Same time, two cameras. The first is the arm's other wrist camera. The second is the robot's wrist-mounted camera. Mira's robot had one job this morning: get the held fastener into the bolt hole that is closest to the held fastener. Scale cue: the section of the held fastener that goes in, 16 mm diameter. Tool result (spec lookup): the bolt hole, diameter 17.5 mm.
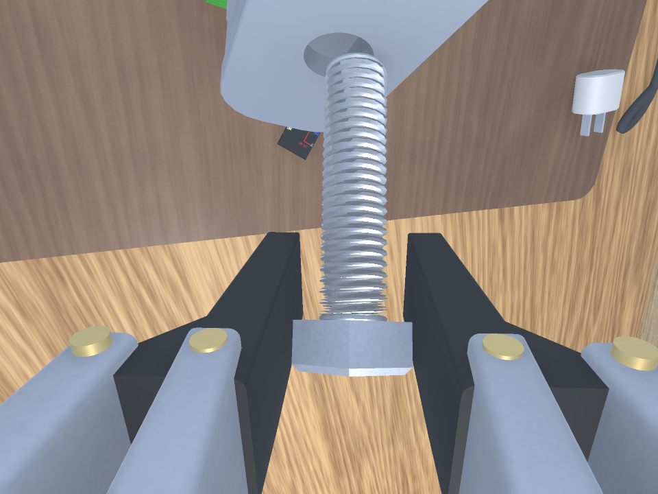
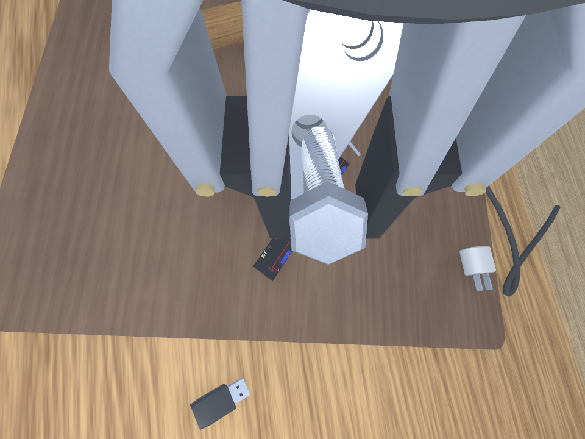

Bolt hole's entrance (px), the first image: [338, 57]
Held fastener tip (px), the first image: [355, 71]
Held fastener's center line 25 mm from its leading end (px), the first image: [354, 162]
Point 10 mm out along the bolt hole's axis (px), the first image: [337, 94]
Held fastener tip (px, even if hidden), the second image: [318, 140]
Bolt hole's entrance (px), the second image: [309, 132]
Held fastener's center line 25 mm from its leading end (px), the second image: [320, 164]
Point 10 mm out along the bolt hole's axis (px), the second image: [310, 140]
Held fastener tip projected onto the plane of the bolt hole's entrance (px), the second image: [318, 139]
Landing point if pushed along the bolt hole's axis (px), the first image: [355, 67]

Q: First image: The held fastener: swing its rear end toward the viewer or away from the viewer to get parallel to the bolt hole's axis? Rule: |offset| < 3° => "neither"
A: neither

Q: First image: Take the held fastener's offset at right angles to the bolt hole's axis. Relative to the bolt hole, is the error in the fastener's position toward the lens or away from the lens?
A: Away from the lens

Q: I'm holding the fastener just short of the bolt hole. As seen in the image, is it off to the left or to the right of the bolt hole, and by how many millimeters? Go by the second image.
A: To the right, 3.8 mm

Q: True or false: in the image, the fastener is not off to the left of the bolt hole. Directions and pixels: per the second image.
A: True
